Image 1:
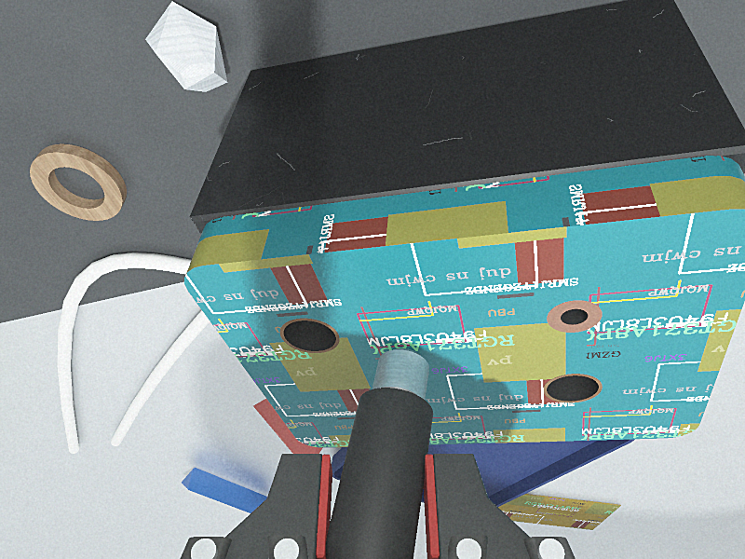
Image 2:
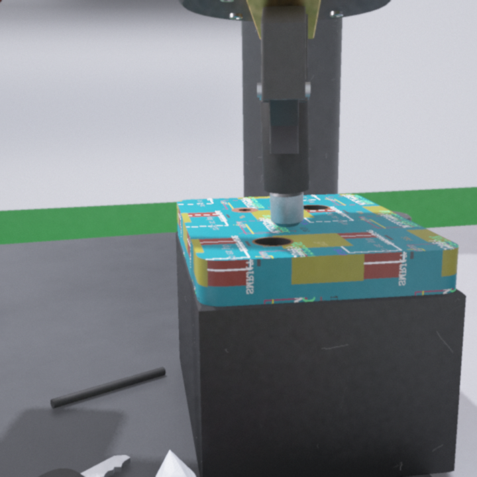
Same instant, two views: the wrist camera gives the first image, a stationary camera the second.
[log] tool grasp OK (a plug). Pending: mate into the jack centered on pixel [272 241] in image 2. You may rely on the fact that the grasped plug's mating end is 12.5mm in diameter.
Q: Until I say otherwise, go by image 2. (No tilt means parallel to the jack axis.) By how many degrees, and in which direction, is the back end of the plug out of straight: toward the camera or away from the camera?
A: 6°, toward the camera
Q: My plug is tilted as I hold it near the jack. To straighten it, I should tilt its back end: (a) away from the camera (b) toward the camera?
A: a
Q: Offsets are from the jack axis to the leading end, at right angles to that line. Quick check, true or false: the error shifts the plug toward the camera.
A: False
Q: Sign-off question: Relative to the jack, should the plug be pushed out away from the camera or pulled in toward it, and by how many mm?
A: In toward the camera, 23.3 mm
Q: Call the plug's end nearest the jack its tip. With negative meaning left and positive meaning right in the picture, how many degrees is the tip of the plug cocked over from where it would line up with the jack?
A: 2°
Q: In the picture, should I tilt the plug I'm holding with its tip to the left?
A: Yes
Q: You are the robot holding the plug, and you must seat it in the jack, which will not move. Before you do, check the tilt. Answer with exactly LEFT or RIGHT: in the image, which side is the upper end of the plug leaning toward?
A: LEFT
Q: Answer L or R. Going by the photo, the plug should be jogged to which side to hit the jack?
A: L
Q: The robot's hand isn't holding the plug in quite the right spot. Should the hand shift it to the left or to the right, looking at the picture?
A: It should shift it to the left.
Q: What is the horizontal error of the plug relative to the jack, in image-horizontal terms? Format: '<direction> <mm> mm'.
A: right 5.2 mm
